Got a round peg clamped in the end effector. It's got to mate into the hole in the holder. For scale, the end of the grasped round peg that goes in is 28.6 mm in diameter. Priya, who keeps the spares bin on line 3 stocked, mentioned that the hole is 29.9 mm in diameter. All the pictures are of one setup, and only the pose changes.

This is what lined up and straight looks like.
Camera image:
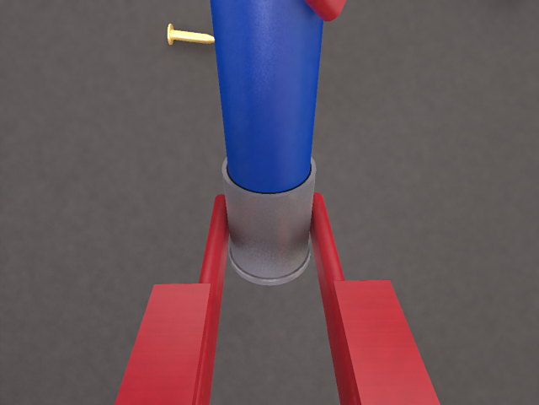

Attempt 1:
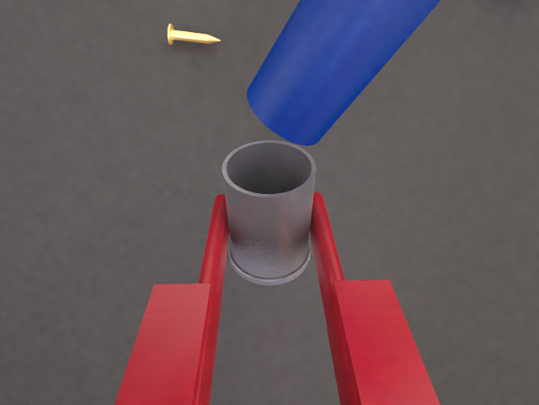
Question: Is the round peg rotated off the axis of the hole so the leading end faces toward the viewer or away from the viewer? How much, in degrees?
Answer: 5 degrees away
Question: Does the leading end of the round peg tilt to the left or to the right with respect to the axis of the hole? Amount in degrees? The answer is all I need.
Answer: 31 degrees left
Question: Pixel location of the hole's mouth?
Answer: [268, 166]

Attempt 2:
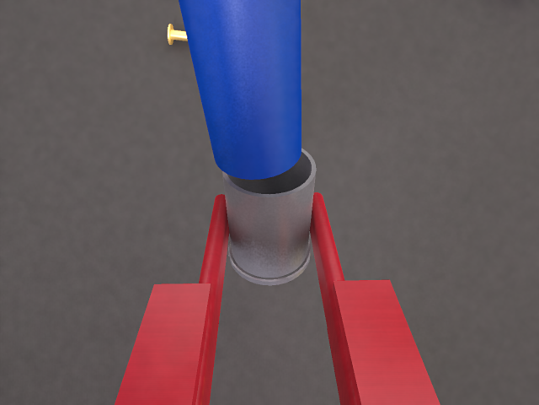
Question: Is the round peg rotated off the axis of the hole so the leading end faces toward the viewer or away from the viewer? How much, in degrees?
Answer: 2 degrees away
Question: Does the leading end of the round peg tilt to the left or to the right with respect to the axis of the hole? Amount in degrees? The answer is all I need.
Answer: 4 degrees right
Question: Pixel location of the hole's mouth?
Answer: [268, 166]
